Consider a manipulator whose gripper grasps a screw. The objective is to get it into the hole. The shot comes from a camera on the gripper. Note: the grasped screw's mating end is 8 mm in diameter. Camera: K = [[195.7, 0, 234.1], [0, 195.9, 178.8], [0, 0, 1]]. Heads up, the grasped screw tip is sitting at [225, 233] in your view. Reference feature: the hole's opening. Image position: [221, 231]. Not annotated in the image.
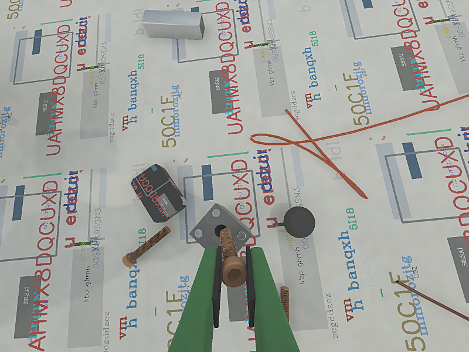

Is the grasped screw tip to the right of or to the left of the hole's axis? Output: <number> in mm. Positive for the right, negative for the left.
4
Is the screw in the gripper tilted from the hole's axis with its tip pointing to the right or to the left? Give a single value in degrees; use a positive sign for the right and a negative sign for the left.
-11
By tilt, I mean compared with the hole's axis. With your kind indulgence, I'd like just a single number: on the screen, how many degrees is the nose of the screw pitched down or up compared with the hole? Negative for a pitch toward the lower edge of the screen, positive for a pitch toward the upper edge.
+16°
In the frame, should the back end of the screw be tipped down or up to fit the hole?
up
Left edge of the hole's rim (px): [214, 230]
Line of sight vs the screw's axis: 21 degrees
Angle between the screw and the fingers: 19 degrees
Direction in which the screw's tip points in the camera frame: [-0.13, -0.09, 0.99]
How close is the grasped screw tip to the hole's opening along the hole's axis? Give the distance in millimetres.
Unclear when looking along the axis: roughly 1 to 17 mm. A side view would help.
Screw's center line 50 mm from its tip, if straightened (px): [213, 242]
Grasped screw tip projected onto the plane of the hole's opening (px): [226, 233]
